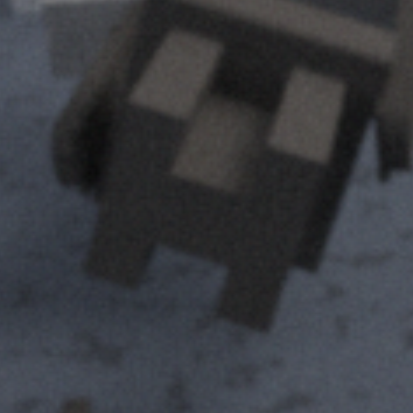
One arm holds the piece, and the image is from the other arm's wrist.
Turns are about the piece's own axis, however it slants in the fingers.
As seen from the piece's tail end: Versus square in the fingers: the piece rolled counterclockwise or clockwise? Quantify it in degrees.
Counterclockwise, 22.2°
